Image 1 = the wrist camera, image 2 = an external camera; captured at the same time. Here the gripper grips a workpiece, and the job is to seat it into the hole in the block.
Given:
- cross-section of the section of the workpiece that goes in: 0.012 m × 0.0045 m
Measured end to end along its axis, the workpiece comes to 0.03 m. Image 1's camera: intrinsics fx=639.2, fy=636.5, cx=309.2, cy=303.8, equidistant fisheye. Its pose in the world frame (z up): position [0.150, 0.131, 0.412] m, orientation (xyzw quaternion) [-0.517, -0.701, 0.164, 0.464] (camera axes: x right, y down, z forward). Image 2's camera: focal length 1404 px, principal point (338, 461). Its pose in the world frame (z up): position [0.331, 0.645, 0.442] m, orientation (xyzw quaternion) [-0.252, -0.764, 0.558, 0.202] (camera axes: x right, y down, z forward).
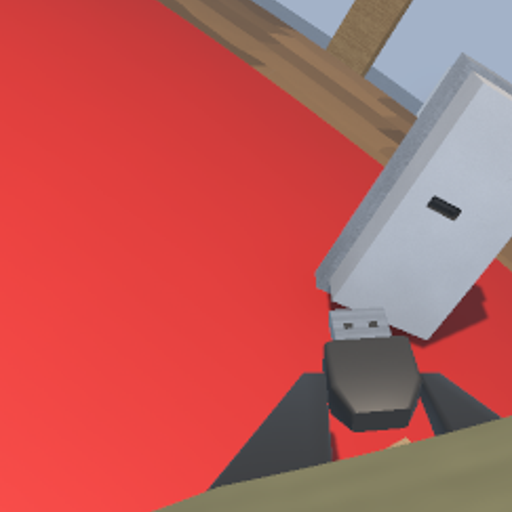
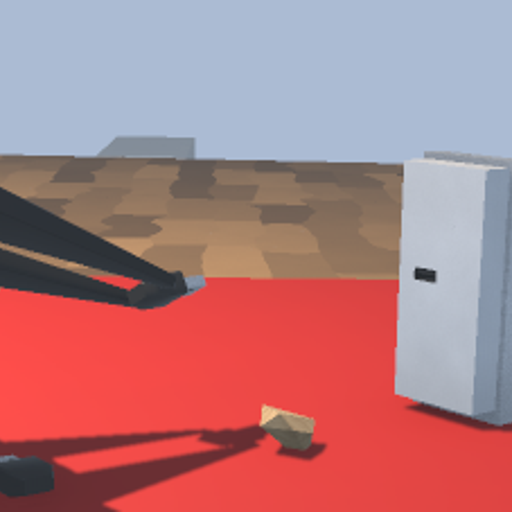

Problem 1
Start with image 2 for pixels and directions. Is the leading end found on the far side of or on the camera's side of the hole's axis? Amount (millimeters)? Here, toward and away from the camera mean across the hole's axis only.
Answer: far side, 44.3 mm

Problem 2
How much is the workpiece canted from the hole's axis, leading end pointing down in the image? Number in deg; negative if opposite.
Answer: -1

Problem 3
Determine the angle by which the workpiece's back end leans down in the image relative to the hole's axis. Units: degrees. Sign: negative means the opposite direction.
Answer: +1

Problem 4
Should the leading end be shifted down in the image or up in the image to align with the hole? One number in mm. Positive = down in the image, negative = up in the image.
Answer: +7.7

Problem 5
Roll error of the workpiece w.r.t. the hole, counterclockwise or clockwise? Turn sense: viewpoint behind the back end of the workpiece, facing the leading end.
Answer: counterclockwise

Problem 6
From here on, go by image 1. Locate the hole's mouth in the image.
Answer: (444, 208)

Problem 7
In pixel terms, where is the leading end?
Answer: (355, 315)

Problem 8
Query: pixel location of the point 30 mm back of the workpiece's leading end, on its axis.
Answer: (381, 419)

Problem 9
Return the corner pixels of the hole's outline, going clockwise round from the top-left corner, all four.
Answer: (433, 194), (462, 210), (454, 221), (425, 206)

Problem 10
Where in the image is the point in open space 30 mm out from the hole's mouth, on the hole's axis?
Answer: (464, 254)

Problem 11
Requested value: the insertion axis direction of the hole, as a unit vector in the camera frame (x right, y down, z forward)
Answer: [-0.04, -0.61, 0.79]

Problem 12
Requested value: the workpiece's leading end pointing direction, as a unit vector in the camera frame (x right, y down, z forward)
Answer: [-0.10, -0.63, 0.77]

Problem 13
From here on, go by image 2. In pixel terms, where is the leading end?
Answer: (196, 285)

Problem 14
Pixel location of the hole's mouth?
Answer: (425, 275)

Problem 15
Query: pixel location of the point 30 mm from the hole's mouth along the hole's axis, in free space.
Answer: (372, 282)

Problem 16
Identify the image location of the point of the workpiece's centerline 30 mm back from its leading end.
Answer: (136, 294)

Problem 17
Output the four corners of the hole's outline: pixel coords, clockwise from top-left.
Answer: (414, 266), (437, 270), (436, 283), (414, 279)

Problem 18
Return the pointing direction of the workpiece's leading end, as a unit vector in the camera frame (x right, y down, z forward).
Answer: [0.68, -0.20, 0.70]

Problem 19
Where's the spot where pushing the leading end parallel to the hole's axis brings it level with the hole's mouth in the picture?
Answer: (350, 266)

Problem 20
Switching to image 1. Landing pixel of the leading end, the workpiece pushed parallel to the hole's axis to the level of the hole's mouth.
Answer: (330, 158)

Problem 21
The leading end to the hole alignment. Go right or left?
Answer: right

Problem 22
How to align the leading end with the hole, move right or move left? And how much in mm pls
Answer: right, 31.7 mm
